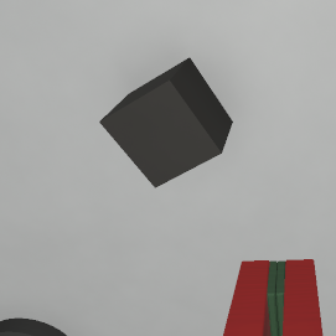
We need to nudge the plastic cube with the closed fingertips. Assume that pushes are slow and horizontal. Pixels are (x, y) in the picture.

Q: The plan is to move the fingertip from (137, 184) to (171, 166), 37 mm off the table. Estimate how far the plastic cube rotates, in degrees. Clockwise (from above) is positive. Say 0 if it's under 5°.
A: -28
